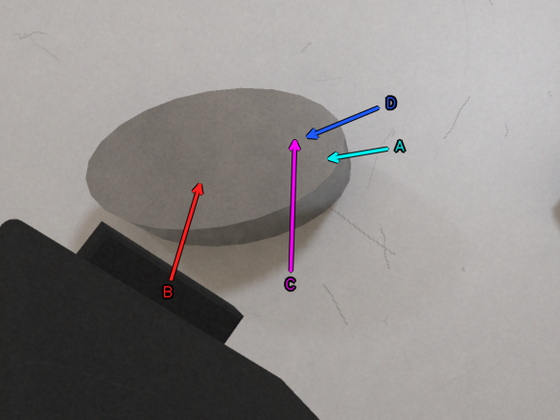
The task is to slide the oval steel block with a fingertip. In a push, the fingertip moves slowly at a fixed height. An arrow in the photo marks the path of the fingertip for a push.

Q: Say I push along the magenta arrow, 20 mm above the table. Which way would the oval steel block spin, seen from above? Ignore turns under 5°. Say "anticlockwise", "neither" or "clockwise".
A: anticlockwise
